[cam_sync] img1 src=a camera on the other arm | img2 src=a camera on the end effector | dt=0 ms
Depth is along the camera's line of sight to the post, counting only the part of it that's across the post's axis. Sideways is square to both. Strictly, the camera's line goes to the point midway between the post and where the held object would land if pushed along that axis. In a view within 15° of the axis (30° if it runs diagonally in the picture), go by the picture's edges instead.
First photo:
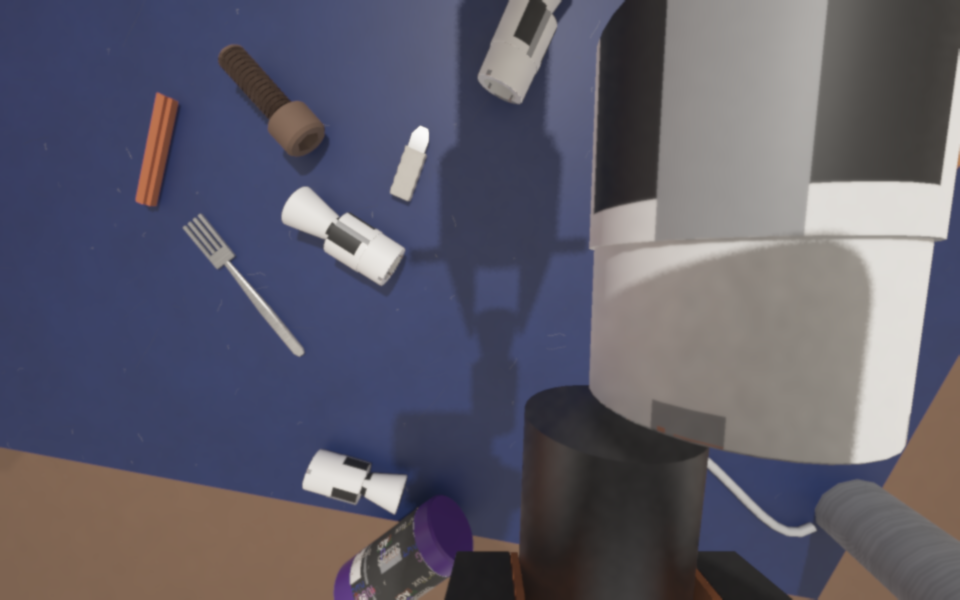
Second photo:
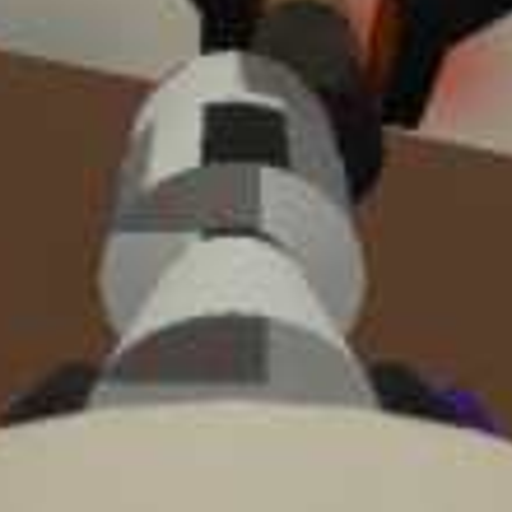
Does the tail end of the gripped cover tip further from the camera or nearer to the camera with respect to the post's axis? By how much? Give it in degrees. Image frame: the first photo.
further, 1°
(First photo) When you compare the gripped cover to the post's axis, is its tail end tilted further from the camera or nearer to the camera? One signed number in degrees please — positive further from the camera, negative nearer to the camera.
+1
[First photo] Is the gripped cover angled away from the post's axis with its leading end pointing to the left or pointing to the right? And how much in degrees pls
right, 1°
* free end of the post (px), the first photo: [609, 415]
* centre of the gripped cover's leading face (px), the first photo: [716, 398]
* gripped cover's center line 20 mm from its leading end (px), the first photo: [728, 244]
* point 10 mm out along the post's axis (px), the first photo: [615, 341]
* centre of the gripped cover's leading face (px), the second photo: [232, 146]
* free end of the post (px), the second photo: [316, 153]
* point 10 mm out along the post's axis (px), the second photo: [320, 176]
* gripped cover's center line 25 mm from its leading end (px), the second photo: [232, 214]
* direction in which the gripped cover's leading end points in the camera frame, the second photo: [0.00, -0.34, 0.94]
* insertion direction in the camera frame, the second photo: [0.01, -0.31, 0.95]
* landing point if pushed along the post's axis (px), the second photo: [232, 140]
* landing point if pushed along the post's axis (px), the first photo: [714, 417]
